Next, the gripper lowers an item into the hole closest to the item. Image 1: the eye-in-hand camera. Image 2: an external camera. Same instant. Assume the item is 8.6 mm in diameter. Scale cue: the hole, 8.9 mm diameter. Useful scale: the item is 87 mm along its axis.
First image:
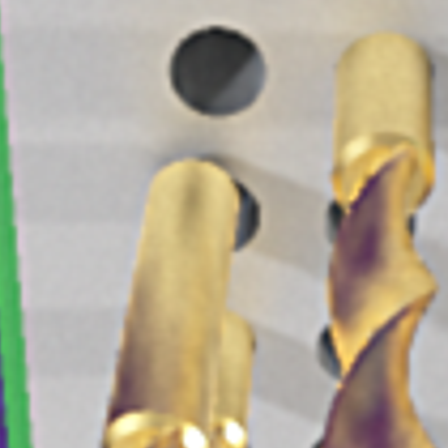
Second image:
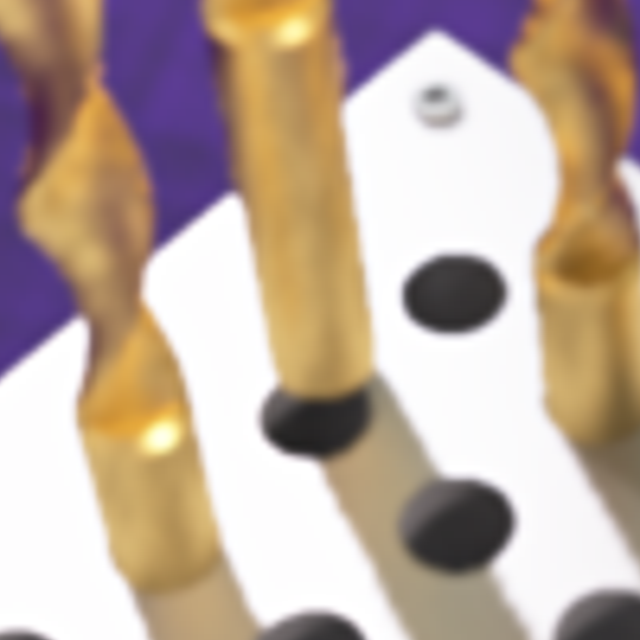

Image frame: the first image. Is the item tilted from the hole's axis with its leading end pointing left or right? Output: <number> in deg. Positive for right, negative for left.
0

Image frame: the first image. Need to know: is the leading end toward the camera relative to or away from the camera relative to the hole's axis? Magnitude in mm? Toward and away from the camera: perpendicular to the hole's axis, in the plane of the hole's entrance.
toward, 3.1 mm

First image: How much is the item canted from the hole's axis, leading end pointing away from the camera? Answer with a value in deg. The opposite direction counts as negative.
1

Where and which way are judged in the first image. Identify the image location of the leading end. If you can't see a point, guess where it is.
(194, 196)

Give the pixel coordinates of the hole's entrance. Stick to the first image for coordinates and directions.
(215, 216)

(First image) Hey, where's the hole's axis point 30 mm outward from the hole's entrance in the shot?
(190, 411)

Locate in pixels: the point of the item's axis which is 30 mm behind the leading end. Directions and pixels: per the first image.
(163, 390)

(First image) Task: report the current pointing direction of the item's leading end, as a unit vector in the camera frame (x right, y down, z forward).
[0.10, -0.71, 0.70]

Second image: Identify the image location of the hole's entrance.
(313, 414)

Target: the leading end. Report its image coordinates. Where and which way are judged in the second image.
(324, 357)

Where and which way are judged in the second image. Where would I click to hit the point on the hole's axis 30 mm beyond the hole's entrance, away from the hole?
(266, 152)

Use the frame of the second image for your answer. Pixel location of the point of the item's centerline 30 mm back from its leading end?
(280, 86)

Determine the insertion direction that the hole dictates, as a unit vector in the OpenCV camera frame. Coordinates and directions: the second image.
[0.01, 0.64, 0.77]

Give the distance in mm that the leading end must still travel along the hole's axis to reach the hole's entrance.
2.0 mm

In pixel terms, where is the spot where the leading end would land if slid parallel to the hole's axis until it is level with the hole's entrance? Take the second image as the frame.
(327, 374)

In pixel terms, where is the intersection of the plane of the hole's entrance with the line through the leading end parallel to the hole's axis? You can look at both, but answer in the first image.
(195, 185)
